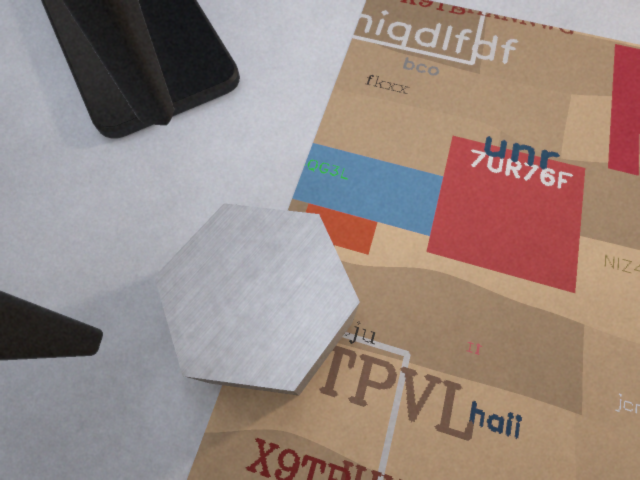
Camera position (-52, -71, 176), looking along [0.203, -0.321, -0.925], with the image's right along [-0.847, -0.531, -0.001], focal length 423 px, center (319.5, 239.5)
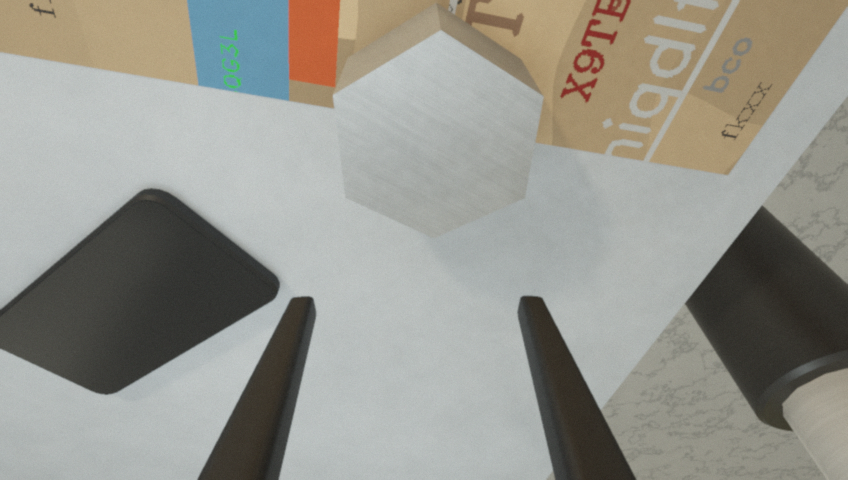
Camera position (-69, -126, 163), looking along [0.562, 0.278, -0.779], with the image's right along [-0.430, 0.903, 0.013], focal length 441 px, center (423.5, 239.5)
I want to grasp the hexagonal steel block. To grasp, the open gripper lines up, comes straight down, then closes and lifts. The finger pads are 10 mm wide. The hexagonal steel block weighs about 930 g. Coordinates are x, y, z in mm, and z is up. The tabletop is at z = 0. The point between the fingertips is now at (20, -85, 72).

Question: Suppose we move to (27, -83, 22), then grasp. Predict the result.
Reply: A finger catches its edge, and pushes it aside.

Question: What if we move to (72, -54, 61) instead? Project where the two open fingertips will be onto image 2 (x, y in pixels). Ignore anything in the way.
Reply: (356, 386) and (505, 385)

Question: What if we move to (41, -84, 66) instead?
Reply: (302, 330) and (482, 329)
